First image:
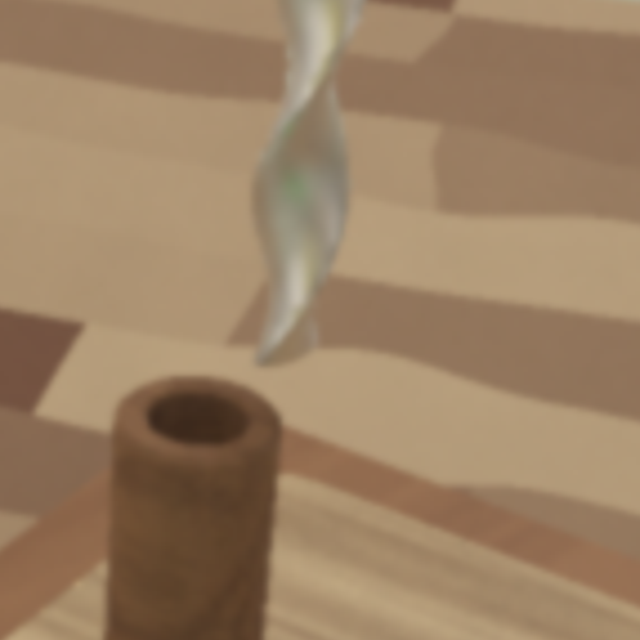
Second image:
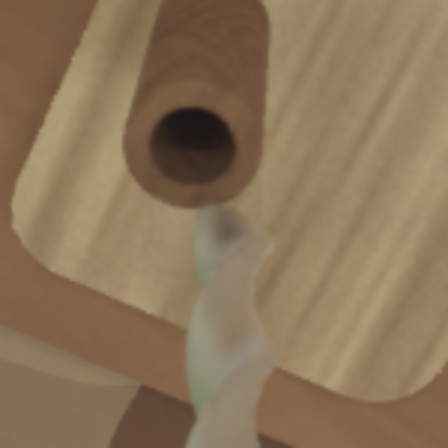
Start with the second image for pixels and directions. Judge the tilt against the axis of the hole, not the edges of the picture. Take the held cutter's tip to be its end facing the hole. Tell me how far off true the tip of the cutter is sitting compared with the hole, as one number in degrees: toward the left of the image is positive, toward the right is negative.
2°
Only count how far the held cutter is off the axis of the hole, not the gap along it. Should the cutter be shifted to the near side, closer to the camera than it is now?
Yes
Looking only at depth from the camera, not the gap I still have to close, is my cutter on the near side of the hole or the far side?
It's on the far side.
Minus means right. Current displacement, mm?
-4.0 mm
